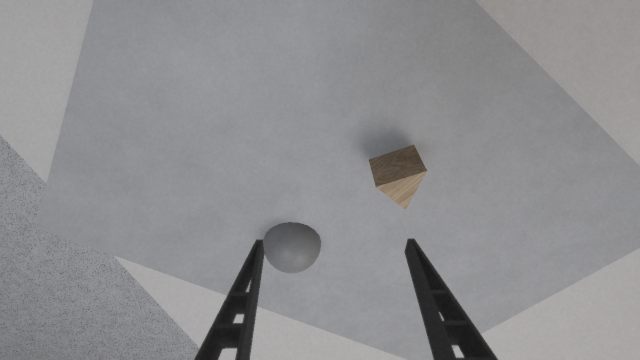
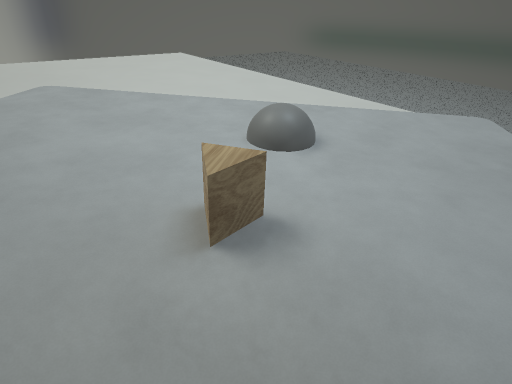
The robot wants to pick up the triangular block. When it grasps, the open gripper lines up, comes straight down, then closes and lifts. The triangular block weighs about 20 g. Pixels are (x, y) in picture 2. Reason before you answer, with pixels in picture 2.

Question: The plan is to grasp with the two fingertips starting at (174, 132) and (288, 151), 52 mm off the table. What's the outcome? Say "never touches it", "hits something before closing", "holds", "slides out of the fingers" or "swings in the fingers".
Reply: Way in: clear.
Between the pads: nothing. They close 9 mm short of it.
Answer: never touches it
